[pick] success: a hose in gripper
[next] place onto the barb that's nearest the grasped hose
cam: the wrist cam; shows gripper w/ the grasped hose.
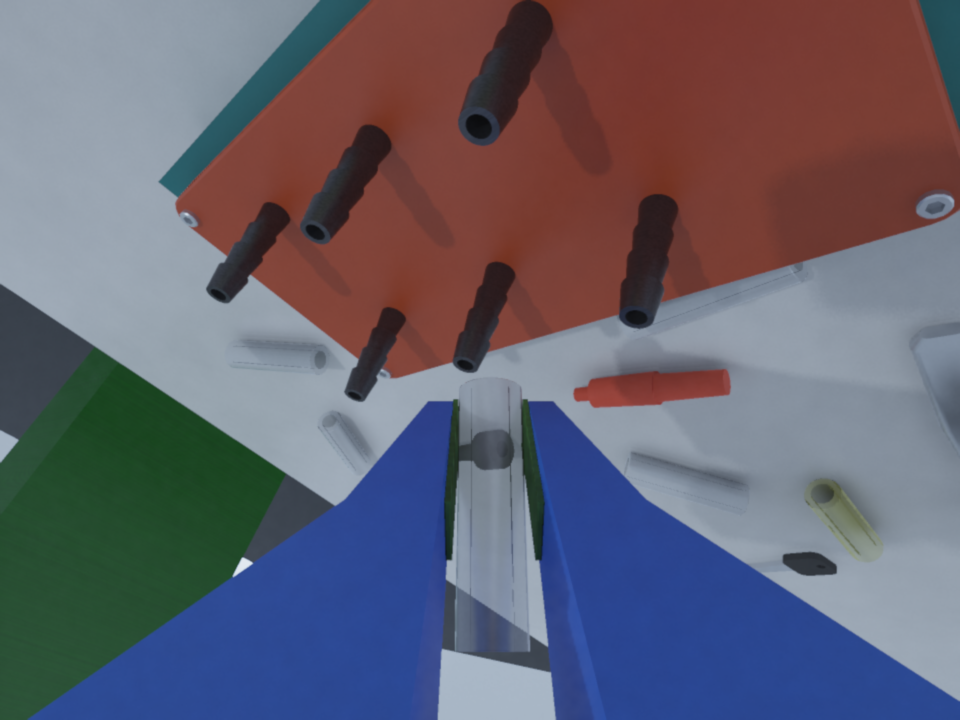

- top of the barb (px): (465, 365)
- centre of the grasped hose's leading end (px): (490, 389)
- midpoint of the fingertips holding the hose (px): (490, 422)
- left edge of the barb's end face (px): (452, 360)
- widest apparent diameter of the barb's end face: 27 px
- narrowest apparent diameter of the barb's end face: 14 px
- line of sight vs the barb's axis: 58°
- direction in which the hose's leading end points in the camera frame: [0.00, -0.91, 0.42]
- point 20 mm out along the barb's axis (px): (435, 443)
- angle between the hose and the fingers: 43°
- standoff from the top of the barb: 5 mm
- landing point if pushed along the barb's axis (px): (496, 372)

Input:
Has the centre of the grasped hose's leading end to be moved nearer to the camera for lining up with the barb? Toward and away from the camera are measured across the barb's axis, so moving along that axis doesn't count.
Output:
no

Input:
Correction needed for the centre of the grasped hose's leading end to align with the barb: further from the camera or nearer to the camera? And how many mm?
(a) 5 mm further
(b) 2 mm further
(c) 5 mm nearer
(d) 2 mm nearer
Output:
b

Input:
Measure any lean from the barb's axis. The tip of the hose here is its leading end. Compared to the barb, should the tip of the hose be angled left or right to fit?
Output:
Right.

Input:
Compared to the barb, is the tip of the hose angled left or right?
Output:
Left.

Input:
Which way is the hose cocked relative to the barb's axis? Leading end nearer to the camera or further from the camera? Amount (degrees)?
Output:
nearer, 7°

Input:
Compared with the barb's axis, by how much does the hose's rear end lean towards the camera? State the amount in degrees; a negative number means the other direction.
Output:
-7
